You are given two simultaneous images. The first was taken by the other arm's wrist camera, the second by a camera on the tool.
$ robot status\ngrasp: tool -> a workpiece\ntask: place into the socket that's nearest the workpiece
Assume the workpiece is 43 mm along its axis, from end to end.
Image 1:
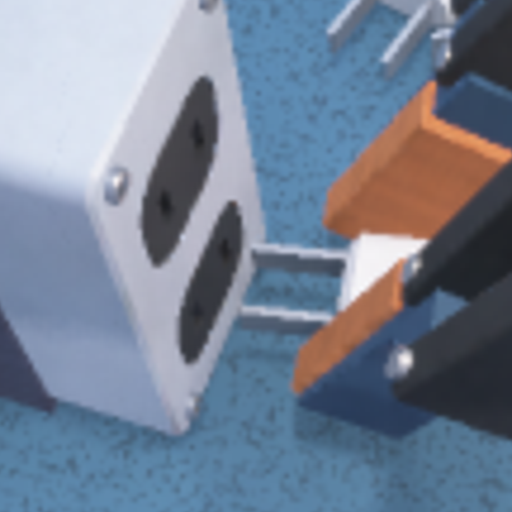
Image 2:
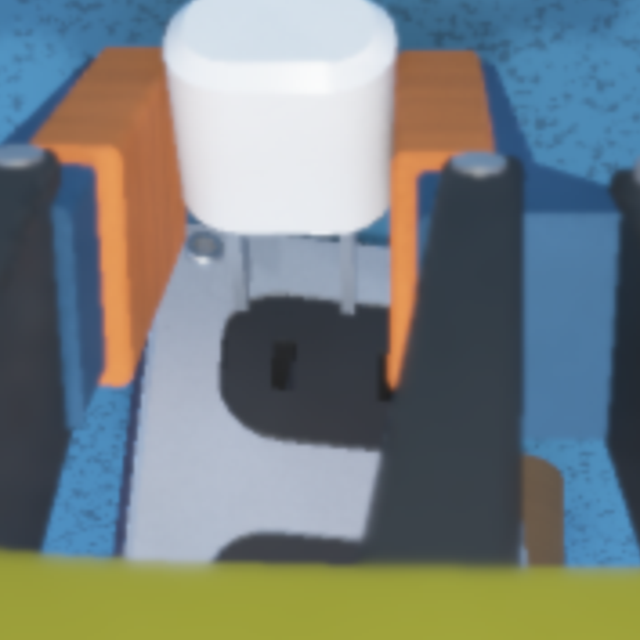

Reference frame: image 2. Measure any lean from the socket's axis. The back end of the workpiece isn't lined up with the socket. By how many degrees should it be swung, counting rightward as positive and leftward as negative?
+10°
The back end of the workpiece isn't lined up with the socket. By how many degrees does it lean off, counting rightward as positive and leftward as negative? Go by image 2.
-10°
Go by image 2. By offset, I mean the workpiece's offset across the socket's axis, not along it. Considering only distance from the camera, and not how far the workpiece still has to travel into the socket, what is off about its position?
It is too far from the camera
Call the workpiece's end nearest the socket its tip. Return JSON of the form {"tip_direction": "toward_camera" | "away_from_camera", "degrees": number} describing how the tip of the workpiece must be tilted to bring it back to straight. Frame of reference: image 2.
{"tip_direction": "toward_camera", "degrees": 2}
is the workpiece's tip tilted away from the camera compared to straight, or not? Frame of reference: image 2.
yes
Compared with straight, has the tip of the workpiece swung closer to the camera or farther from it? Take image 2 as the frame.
farther
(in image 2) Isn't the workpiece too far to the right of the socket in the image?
No
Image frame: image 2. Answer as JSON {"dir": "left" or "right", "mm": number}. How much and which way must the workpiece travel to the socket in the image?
{"dir": "right", "mm": 6.9}
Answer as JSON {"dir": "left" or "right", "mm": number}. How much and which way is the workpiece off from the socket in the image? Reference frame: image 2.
{"dir": "left", "mm": 6.9}
